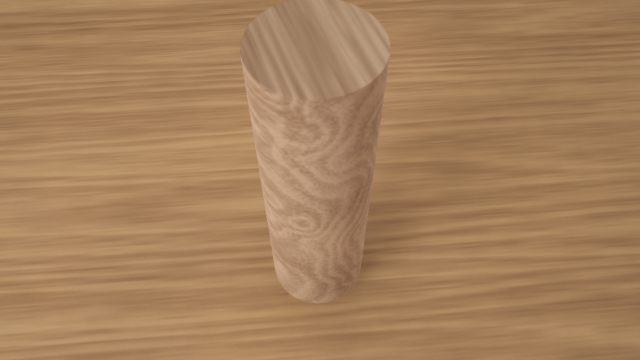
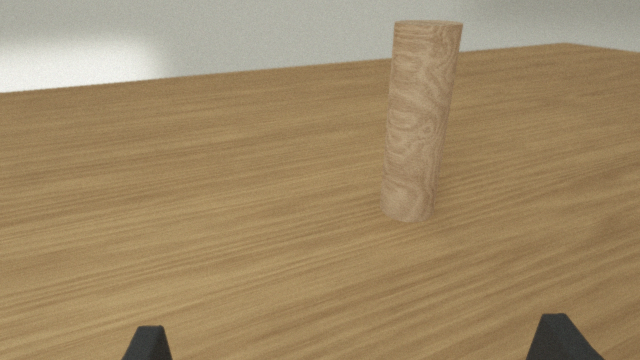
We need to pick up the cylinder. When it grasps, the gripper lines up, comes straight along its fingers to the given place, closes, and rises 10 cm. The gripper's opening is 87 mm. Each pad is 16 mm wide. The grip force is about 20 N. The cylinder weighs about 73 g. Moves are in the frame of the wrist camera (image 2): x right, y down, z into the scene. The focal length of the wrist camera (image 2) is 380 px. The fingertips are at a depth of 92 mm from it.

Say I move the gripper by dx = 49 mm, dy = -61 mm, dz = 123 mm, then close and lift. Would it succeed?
No.
